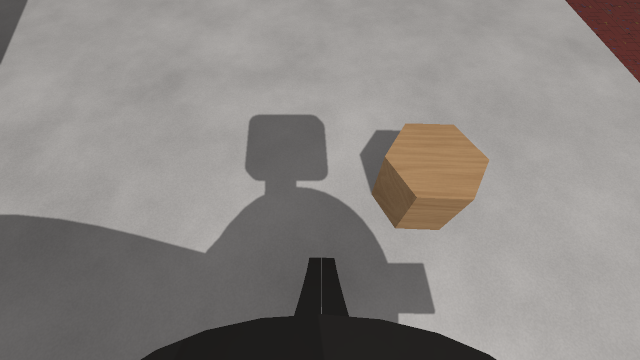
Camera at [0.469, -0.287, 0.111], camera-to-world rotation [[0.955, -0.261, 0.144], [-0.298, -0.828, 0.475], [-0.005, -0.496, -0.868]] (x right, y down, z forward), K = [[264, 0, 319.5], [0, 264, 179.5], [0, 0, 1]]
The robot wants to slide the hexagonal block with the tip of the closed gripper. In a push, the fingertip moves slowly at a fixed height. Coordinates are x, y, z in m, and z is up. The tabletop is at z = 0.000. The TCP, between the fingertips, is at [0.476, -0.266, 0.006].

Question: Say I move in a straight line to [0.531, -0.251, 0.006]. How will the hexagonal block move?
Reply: It slides, and turns counterclockwise by about 35° (seen from above).

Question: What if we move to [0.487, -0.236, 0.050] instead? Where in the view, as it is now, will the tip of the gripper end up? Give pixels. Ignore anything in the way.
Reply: [327, 125]
